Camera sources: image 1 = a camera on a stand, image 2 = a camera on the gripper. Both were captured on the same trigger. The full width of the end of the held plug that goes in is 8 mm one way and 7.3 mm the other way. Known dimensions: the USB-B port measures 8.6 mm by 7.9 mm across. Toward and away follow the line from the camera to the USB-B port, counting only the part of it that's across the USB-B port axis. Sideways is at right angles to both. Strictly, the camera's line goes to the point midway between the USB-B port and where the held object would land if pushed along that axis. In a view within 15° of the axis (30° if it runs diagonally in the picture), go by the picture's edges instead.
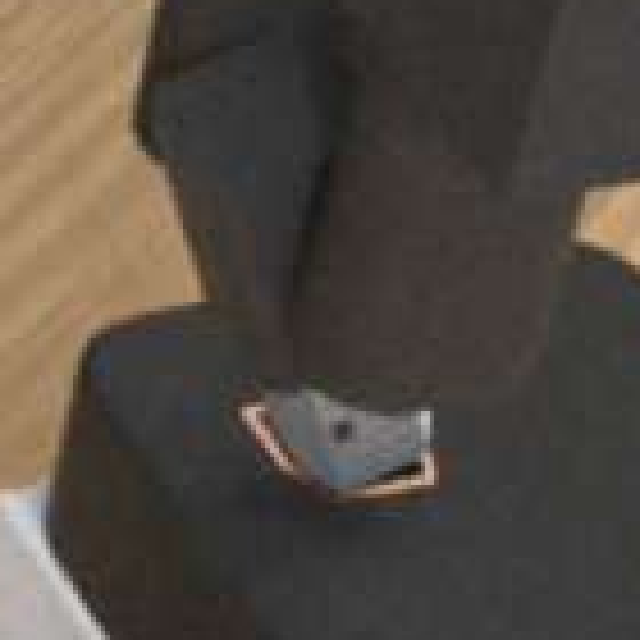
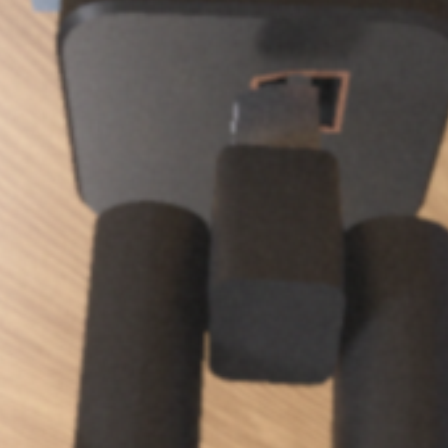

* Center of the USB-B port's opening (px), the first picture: [348, 443]
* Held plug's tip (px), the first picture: [358, 433]
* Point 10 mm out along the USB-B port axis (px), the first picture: [382, 319]
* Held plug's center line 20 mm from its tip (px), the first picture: [297, 223]
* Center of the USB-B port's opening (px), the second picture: [297, 101]
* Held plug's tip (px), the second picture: [273, 120]
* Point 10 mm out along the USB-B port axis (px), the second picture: [296, 191]
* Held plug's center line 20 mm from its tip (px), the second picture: [274, 252]
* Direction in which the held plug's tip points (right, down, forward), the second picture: [0.05, -0.63, 0.77]
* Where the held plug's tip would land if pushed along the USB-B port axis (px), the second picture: [273, 92]
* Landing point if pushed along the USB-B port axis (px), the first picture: [347, 472]
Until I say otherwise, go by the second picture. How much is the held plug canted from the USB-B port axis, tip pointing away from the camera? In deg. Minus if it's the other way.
23
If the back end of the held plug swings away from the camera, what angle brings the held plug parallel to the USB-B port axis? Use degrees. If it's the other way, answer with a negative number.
23
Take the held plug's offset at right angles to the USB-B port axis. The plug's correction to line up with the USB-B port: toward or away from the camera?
Away
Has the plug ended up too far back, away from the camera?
No
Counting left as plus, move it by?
-2 mm
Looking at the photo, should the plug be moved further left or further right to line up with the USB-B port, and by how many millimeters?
Further right, 2 mm
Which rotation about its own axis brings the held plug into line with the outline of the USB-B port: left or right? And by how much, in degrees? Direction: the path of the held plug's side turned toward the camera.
2 deg left
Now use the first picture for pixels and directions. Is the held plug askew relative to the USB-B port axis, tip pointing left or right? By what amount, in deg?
18 deg right
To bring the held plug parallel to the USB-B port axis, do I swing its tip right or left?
Left
